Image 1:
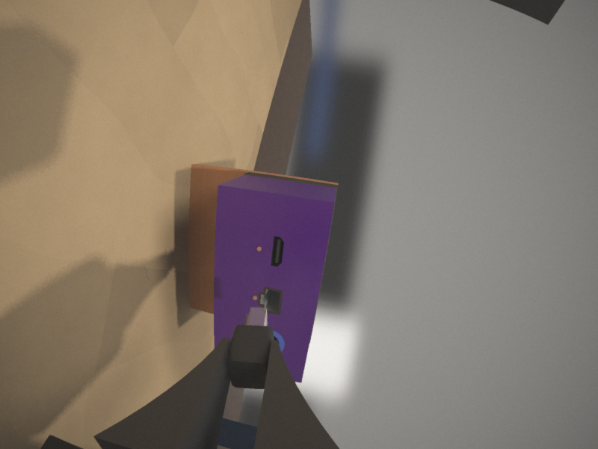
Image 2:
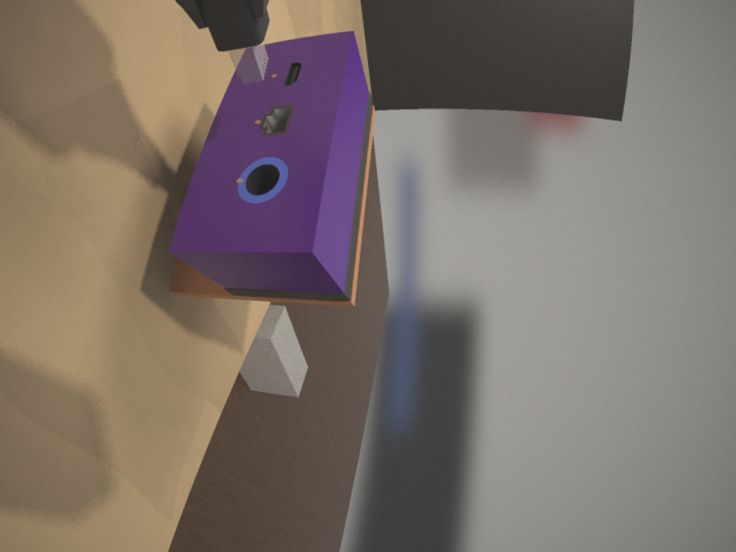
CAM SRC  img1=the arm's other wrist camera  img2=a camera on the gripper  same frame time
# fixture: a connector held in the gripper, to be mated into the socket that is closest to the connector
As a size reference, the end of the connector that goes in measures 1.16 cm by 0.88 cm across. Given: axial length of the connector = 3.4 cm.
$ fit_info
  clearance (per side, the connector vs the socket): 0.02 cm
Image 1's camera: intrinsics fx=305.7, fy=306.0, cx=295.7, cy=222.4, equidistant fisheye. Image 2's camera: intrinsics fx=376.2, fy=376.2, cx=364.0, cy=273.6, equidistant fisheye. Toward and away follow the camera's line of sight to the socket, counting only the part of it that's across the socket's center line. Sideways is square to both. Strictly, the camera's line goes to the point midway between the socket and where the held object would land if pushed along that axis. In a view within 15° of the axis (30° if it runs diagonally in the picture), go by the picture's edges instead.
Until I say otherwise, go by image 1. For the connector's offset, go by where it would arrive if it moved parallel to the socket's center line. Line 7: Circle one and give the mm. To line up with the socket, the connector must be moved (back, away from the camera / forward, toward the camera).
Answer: Back, away from the camera, 3.0 mm
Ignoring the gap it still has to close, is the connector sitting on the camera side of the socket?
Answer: Yes
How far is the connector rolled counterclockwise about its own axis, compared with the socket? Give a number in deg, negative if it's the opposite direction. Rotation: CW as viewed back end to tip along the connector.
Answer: 6.4
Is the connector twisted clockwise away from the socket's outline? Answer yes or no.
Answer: No
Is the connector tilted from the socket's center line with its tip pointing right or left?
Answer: left
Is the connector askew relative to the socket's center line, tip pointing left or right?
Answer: left
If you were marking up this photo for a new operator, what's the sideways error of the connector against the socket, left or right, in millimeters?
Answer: Left, 1.9 mm
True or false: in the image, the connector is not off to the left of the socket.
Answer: False
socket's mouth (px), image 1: (272, 301)
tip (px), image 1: (259, 318)
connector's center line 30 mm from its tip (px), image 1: (249, 367)
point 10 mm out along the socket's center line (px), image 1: (267, 312)
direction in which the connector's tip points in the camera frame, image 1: [0.01, -0.28, 0.96]
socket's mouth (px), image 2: (278, 119)
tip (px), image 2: (256, 71)
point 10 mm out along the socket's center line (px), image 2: (268, 100)
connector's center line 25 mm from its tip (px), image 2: (235, 8)
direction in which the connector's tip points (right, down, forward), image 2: [0.04, 0.34, 0.94]
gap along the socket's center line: 21.1 mm
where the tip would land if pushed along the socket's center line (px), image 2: (278, 113)
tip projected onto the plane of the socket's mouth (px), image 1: (270, 294)
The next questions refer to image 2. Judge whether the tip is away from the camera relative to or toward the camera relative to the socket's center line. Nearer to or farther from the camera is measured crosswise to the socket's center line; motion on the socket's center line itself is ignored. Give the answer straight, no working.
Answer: away
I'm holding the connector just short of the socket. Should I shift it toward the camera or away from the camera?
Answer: I should shift it toward the camera.
